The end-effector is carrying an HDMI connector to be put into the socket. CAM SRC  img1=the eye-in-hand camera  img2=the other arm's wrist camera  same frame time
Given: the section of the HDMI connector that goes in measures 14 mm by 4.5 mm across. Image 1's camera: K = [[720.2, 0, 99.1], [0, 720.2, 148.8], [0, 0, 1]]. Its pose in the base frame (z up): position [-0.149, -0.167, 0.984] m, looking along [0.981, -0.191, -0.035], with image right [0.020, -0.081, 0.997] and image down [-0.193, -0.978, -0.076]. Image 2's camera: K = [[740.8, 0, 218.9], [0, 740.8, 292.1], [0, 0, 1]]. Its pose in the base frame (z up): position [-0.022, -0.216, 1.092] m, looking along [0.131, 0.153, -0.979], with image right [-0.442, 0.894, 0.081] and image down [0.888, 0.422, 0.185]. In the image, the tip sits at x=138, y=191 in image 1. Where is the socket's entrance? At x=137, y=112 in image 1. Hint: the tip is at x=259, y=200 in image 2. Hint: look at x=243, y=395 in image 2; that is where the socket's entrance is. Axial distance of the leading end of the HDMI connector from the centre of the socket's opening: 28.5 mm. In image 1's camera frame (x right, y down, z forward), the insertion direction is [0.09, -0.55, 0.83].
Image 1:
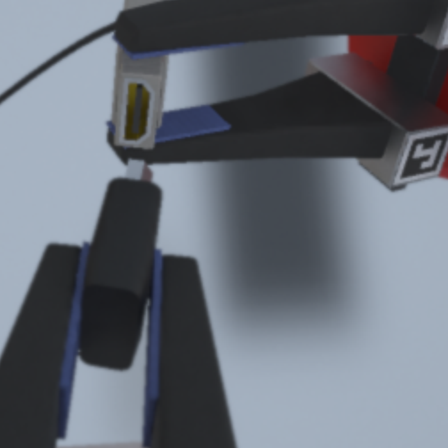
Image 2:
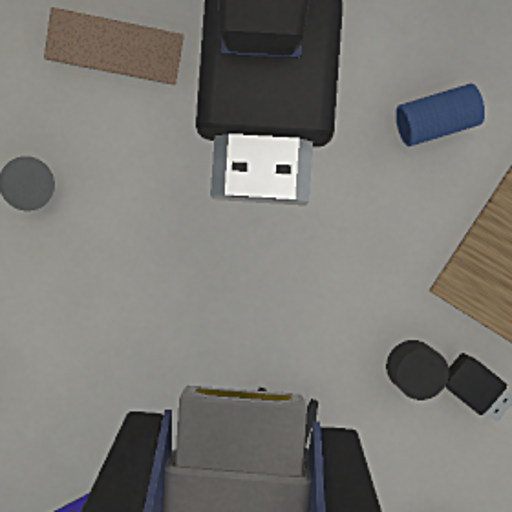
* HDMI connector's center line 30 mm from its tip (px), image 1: x=112, y=311
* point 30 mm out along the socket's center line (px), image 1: x=129, y=196
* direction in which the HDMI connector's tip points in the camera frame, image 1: [0.18, -0.54, 0.82]
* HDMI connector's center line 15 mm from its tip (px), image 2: x=266, y=95
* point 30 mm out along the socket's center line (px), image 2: x=258, y=190
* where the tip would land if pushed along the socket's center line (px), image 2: x=244, y=397
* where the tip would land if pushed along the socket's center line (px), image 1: x=144, y=112
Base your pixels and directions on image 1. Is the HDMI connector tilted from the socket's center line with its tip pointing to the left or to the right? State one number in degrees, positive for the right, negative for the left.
5
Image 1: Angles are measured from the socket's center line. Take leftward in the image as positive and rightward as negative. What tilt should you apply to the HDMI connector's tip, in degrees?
5°
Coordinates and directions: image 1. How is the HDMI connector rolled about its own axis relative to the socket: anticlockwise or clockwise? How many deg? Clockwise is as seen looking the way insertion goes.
0°
